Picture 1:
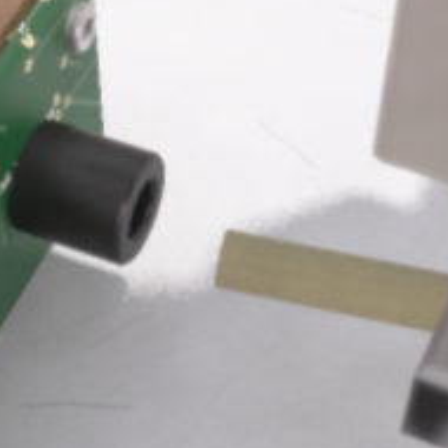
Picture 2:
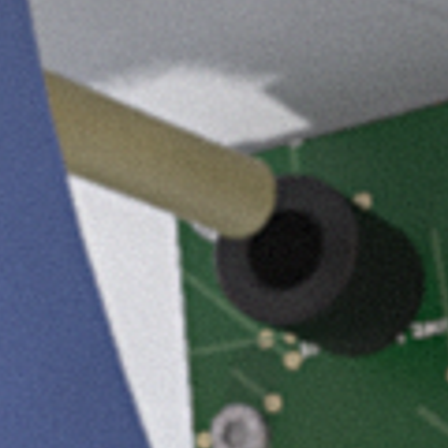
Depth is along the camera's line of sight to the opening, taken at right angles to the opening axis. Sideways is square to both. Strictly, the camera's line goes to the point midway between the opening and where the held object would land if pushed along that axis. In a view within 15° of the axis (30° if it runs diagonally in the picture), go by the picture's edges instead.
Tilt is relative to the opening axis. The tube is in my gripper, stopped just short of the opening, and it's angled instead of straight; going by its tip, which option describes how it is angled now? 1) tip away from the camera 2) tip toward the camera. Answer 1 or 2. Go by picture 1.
2
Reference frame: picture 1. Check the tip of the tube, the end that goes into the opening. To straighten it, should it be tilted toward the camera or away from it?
Away from it
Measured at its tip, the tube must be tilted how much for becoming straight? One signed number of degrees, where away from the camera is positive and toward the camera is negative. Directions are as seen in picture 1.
+7°
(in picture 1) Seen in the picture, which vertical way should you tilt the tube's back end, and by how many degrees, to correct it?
Down, 7°
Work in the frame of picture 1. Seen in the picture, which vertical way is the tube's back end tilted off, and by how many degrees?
Up, 7°
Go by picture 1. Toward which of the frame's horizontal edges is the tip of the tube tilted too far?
Toward the bottom edge
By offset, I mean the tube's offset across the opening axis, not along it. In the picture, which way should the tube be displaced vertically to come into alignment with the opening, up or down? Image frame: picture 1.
Up
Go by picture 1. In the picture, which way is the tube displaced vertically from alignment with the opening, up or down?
Down
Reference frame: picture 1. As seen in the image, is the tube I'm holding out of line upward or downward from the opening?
downward
